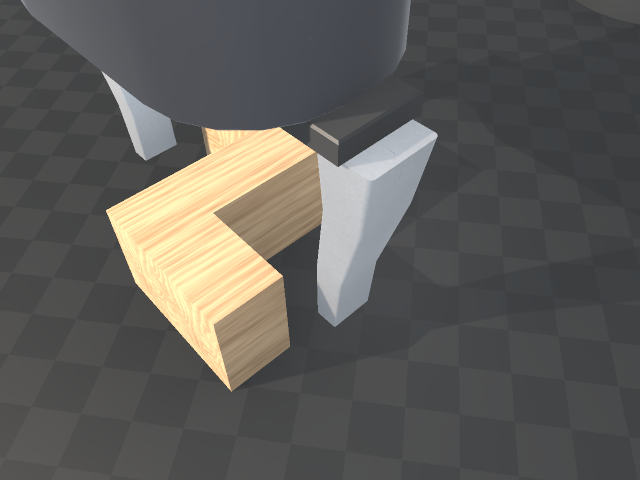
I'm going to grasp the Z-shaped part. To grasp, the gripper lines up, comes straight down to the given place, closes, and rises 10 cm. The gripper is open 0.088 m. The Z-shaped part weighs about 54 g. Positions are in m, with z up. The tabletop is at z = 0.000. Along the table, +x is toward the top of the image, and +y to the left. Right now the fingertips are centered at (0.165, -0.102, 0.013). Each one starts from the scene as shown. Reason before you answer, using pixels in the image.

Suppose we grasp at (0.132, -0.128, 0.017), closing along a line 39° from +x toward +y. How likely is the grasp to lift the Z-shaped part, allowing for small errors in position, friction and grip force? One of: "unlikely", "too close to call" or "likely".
Open fingertips: (230, 206) and (435, 410)
Their height above the table: 0.017 m
Way in: a finger hits the Z-shaped part at (240, 160).
Answer: unlikely

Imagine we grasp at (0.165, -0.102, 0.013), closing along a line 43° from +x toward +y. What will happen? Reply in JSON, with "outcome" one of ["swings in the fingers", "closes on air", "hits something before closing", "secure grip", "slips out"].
Open fingertips: (161, 152) and (334, 298)
Their height above the table: 0.013 m
Way in: clear.
The fingers overlap it by 0.019 m from their tips.
Width at the pads: 0.020 m
Once gripped, the pads press on it head-on.
Weight: about 54 g
Center of mass: (238, 209), 0.001 m horizontally from the middle of where it's gripped
The pads can hold that.
Answer: {"outcome": "secure grip"}

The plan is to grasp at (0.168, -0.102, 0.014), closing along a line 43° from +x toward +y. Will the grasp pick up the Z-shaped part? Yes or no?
Open fingertips: (162, 146) and (332, 288)
Their height above the table: 0.014 m
Way in: clear.
The fingers overlap it by 0.019 m from their tips.
Width at the pads: 0.020 m
Once gripped, the pads press on it head-on.
Weight: about 54 g
Center of mass: (238, 209), 0.001 m horizontally from the middle of where it's gripped
The pads can hold that.
Answer: Yes

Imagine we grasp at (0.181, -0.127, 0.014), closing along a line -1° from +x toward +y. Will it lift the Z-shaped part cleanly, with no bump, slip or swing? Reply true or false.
Open fingertips: (314, 284) and (318, 102)
Their height above the table: 0.014 m
Way in: clear.
The fingers overlap it by 0.019 m from their tips.
They meet a corner or a slope.
That's too steep for friction to hold.
Answer: false

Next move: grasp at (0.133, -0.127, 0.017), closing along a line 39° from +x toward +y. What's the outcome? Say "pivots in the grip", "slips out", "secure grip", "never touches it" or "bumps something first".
Open fingertips: (228, 204) and (431, 407)
Their height above the table: 0.017 m
Way in: a finger hits the Z-shaped part at (238, 159).
Answer: bumps something first

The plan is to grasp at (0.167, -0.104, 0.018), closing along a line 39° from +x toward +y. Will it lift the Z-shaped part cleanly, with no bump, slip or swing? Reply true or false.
Open fingertips: (171, 135) and (330, 289)
Their height above the table: 0.018 m
Way in: clear.
The fingers overlap it by 0.015 m from their tips.
Width at the pads: 0.020 m
Once gripped, the pads press on it head-on.
Weight: about 54 g
Center of mass: (238, 209), 0.002 m horizontally from the middle of where it's gripped
The pads can hold that.
Answer: true

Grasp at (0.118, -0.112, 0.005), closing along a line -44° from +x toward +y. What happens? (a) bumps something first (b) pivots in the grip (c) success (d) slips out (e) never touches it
Open fingertips: (121, 479) and (366, 270)
Their height above the table: 0.005 m
Way in: clear.
The fingers overlap it by 0.028 m from their tips.
Width at the pads: 0.020 m
Once gripped, the pads press on it head-on.
Weight: about 54 g
Center of mass: (238, 209), 0.046 m horizontally from the middle of where it's gripped
The pads can hold that.
Answer: c

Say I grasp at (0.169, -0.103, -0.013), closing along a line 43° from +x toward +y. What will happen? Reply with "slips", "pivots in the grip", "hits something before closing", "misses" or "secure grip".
Open fingertips: (180, 199) and (336, 339)
Their height above the table: -0.013 m
Way in: a finger hits the table at (322, 326).
Answer: hits something before closing
